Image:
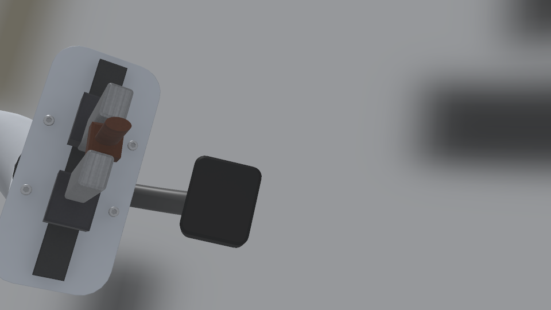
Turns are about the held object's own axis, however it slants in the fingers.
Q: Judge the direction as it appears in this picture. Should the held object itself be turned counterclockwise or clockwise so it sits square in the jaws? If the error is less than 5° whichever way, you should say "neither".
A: clockwise

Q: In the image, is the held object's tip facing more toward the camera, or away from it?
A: toward

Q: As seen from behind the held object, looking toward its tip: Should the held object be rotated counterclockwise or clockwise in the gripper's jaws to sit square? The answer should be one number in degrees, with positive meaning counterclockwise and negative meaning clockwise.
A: 8
